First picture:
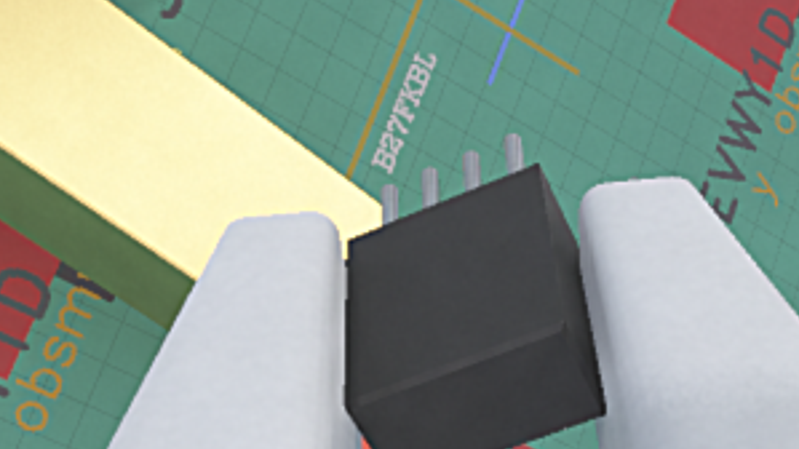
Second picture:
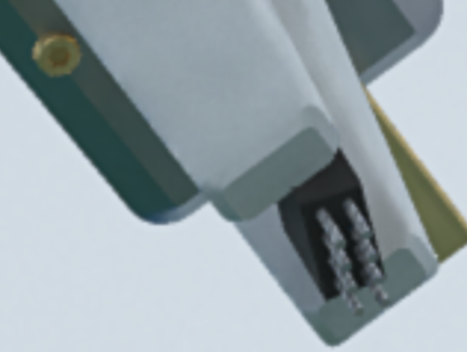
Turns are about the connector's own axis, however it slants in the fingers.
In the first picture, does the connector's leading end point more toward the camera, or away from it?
away
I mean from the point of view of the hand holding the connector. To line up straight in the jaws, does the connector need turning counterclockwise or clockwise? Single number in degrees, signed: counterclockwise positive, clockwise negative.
-20
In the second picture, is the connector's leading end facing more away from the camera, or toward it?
toward
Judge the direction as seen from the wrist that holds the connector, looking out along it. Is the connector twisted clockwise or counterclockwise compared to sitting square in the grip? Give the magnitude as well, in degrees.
counterclockwise, 20 deg
